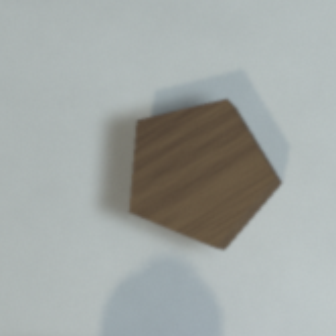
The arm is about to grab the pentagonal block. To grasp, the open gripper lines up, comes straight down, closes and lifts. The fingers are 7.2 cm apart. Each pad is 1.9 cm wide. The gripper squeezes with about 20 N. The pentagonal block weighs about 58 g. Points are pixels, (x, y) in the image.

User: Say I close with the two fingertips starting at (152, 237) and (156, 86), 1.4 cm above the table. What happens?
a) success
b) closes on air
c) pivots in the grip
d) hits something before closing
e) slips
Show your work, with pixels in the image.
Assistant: Way in: clear.
The fingers overlap it by 1.7 cm from their tips.
Width at the pads: 5.1 cm
Once gripped, the pads press on it about 20° from head-on.
Weight: about 58 g
Center of mass: (202, 174), 2.4 cm horizontally from the middle of where it's gripped
The pads can hold that.
Answer: a
